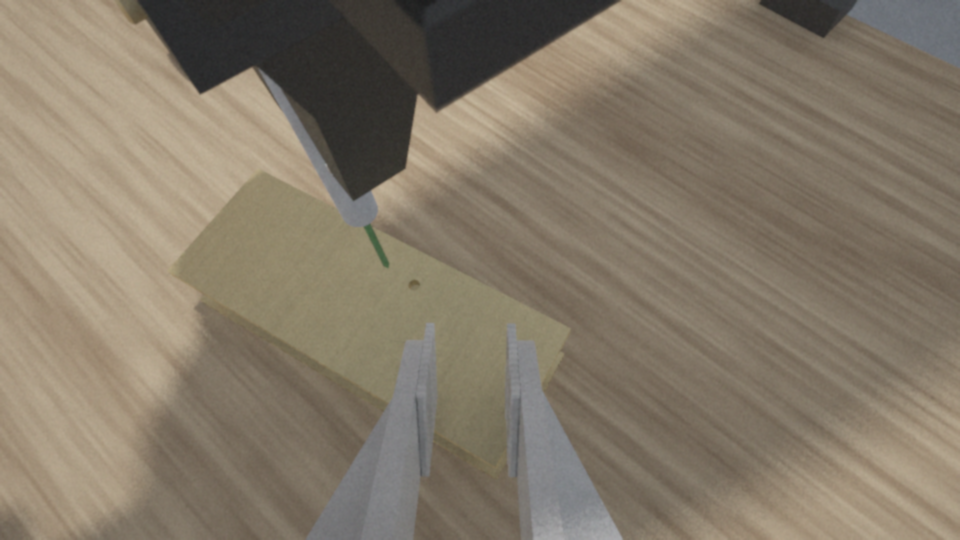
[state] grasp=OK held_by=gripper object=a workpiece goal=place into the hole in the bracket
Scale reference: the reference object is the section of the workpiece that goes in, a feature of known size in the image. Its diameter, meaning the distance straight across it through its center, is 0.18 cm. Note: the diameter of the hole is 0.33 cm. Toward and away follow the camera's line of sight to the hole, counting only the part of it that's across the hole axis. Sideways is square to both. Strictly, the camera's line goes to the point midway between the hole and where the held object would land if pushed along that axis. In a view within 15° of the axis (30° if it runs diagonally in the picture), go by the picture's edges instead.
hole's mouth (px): (414, 285)
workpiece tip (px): (388, 268)
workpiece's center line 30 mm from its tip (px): (361, 213)
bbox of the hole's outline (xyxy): [408, 279, 420, 290]
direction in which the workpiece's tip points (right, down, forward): [0.05, 0.39, 0.92]
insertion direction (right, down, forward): [0.04, 0.44, 0.90]
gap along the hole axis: 10.7 mm
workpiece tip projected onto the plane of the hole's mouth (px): (394, 285)
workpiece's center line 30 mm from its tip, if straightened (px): (364, 206)
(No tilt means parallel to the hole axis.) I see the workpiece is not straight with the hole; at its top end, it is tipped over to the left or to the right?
It is tipped to the left.
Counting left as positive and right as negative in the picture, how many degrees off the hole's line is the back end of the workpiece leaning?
2.1°
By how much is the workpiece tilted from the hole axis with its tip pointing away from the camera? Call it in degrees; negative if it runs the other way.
2.9
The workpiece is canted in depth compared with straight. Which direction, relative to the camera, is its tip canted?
Away from the camera
